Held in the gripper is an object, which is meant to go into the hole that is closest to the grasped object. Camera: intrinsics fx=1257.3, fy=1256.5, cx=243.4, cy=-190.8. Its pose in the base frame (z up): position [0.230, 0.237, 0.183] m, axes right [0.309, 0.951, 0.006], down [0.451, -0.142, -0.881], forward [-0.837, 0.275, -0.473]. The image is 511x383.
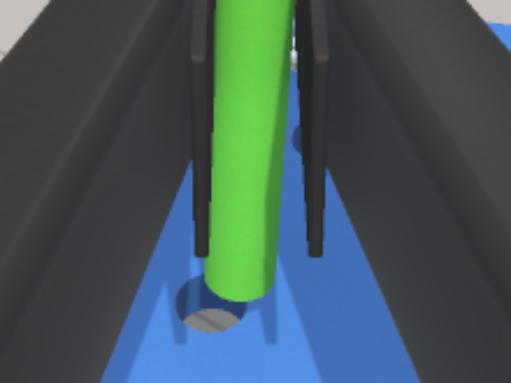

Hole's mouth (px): (211, 302)
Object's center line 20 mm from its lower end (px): (248, 131)
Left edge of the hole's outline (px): (175, 302)
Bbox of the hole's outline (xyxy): [175, 273, 247, 332]
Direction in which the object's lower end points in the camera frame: [-0.05, 0.91, 0.41]
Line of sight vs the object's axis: 46°
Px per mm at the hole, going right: 8.7
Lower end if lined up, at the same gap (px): (211, 268)
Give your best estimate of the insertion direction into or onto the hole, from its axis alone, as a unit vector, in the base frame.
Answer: [0.00, 0.00, -1.00]
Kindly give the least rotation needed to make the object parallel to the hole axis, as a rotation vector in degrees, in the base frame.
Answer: [3, 3, 0]
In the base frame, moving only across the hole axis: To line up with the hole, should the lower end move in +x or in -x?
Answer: -x
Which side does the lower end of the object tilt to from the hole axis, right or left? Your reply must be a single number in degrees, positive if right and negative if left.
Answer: -2
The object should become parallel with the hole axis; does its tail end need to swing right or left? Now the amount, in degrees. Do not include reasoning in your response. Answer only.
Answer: 2° left
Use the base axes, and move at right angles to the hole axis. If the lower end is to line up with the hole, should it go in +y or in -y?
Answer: -y
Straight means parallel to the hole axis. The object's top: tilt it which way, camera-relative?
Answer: Toward the camera.
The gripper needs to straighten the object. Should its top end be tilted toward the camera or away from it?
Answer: toward
